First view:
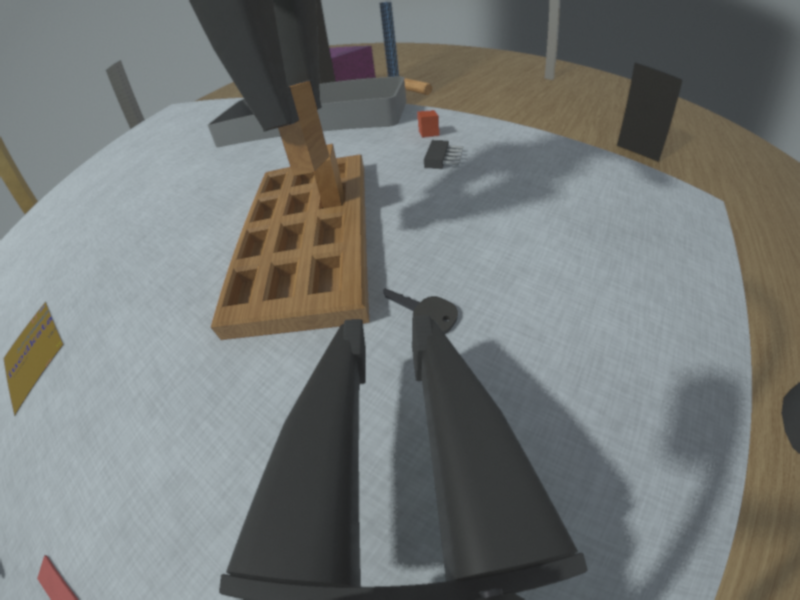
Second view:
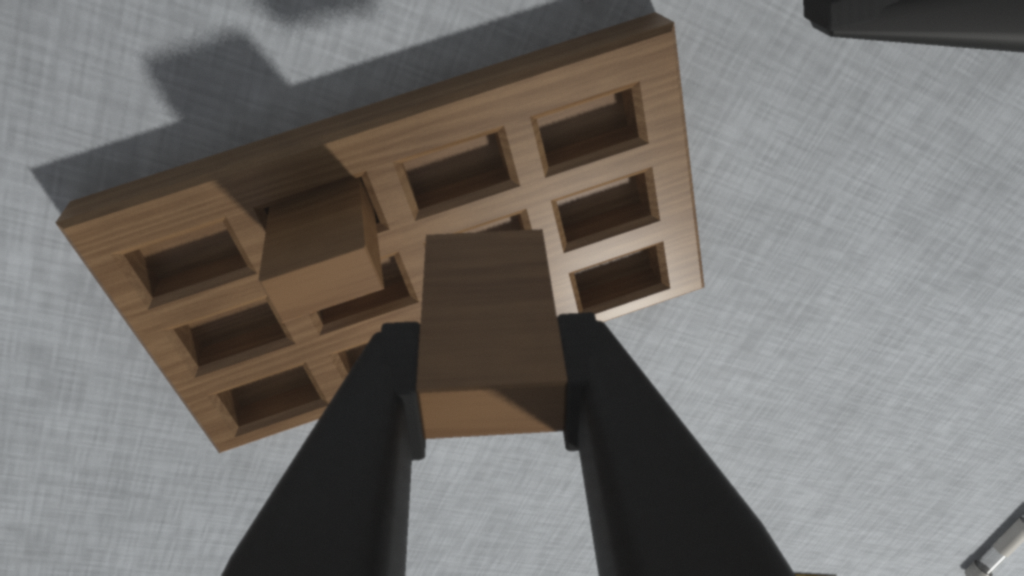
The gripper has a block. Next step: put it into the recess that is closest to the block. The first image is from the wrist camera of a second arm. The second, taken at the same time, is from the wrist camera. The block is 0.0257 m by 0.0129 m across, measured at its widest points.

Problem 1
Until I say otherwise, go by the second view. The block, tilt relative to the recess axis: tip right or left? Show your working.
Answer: Tip at (485, 254)
30 mm back along its center line: (490, 345)
If it were straight, that would be at (514, 329)
The difference has a component of 28.2 px left
At about 5.19 px/mm, that's 28.2 / 5.19 = 5.4 mm
Its rear end leans asin(5.4 / 30) = 10° that way, so its tip points right
Final answer: right
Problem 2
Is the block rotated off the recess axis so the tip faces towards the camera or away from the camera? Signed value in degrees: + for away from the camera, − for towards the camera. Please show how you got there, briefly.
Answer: Tip at (485, 254)
30 mm back along its center line: (490, 345)
If it were straight, that would be at (514, 329)
The difference has a component of 7.6 px away from the camera
At about 4.12 px/mm, that's 7.6 / 4.12 = 1.8 mm
Its rear end leans asin(1.8 / 30) = 3° that way, so its tip points towards the camera
Final answer: -3
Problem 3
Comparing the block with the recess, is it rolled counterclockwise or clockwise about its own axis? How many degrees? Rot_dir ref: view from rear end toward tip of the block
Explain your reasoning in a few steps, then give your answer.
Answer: Across its tip, its midline runs from (430, 257) to (540, 251)
Matched to the recess, that would run from (433, 266) to (538, 242)
So it's rolled about 12° clockwise
Final answer: 12° clockwise
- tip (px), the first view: (312, 166)
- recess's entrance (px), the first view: (329, 228)
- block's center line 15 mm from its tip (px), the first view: (305, 141)
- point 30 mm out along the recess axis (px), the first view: (318, 189)
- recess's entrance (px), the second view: (458, 174)
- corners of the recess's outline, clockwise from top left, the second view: (401, 165), (498, 134), (512, 182), (419, 213)
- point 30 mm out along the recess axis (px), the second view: (477, 222)
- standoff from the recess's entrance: 45.3 mm
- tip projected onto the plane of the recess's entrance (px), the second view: (455, 175)
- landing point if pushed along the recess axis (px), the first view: (329, 227)
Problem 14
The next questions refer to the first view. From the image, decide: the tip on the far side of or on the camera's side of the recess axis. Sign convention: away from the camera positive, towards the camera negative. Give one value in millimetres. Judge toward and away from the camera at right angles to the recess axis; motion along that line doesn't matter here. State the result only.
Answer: 0.9
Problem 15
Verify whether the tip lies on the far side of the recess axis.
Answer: yes
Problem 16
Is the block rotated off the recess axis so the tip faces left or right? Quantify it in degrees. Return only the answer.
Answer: 2° right
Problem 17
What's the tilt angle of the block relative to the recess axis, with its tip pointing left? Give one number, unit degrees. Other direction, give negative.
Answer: -2
